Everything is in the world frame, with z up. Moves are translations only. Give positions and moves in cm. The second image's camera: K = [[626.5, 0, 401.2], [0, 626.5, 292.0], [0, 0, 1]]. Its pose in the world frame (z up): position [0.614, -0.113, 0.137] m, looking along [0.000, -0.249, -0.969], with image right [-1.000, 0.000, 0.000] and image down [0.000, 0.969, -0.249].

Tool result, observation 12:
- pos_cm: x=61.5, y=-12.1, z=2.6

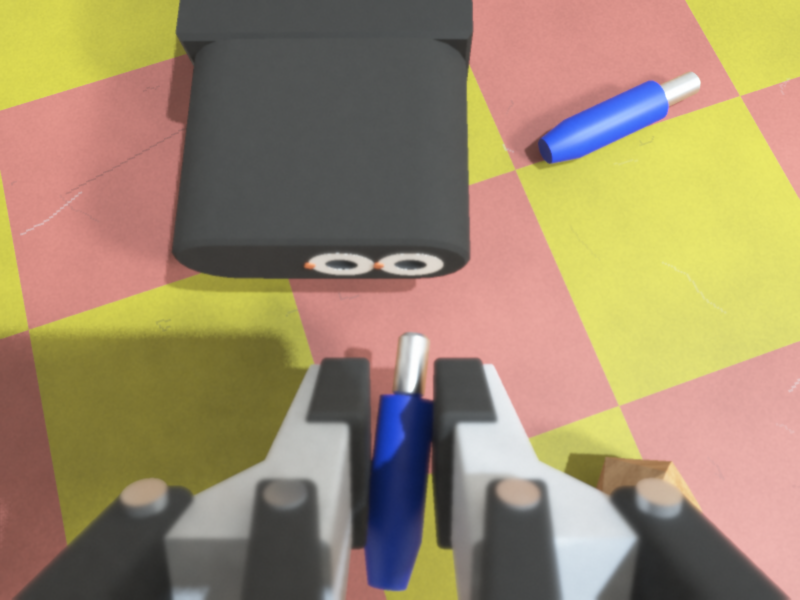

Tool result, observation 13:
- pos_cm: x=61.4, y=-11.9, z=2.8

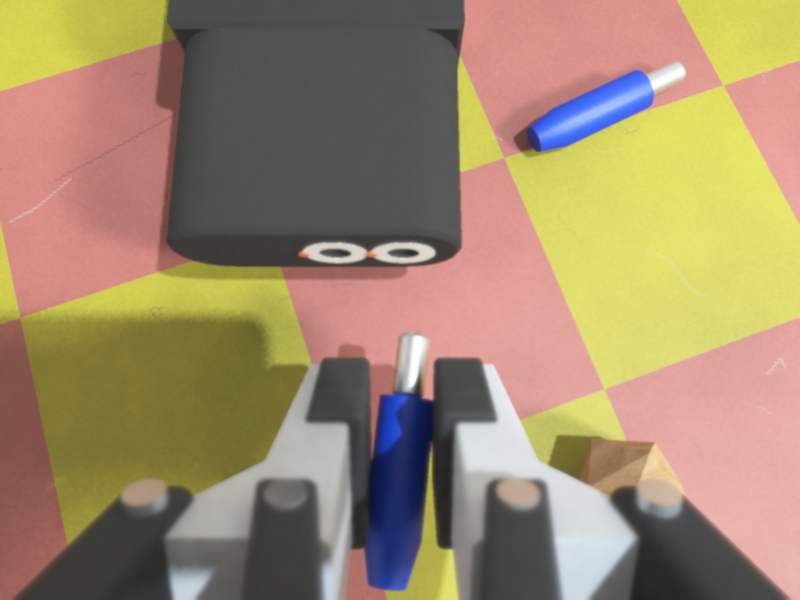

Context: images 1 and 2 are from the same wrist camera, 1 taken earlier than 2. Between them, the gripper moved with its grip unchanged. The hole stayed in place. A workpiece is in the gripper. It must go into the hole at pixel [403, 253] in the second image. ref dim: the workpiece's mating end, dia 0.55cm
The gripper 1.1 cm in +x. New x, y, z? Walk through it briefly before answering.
Now at x=61.4, y=-11.9, z=2.8
Move by x=1.1, y=0.0, z=0.0
x: 61.4 + 1.1 = 62.5
y: -11.9 + 0.0 = -11.9
z: 2.8 + 0.0 = 2.8
=> x=62.5, y=-11.9, z=2.8

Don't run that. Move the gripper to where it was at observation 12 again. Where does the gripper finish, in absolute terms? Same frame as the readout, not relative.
x=61.5, y=-12.1, z=2.6

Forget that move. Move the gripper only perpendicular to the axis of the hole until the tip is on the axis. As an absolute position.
x=61.6, y=-11.9, z=2.3
